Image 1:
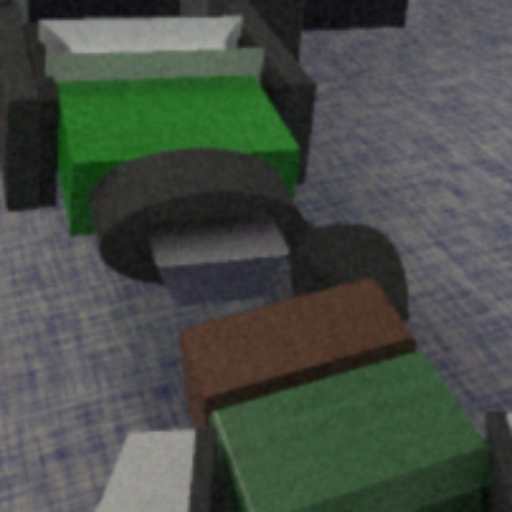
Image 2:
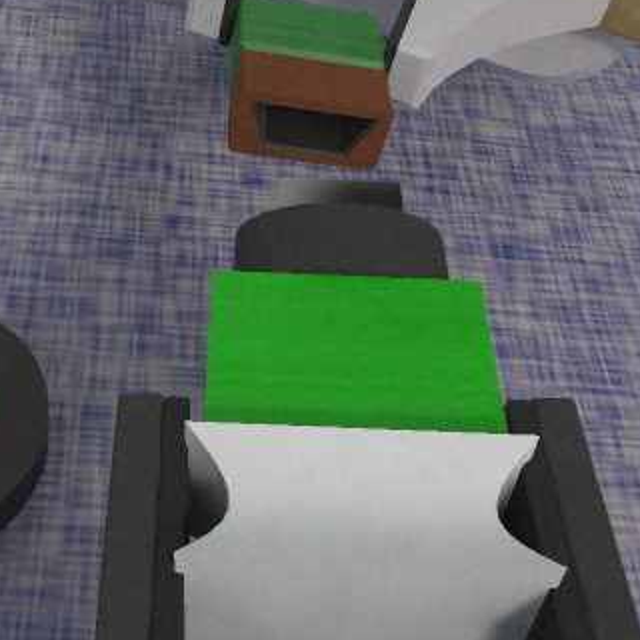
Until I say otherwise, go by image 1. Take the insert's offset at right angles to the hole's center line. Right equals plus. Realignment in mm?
3 mm
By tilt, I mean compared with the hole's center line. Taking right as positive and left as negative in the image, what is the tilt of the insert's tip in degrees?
-2°
